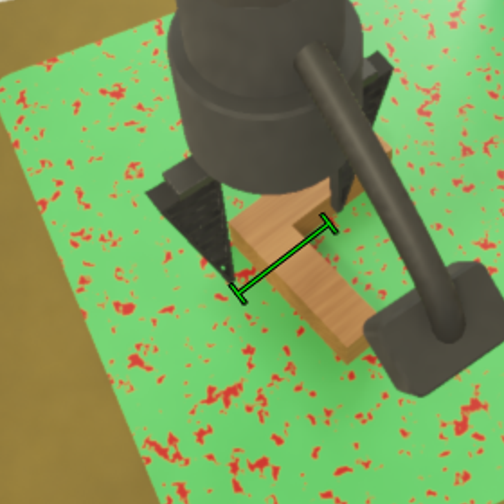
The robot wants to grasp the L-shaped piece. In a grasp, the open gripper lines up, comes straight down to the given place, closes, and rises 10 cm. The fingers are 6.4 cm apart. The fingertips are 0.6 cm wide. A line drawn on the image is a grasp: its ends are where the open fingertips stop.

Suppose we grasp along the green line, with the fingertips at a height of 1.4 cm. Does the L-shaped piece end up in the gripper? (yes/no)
yes
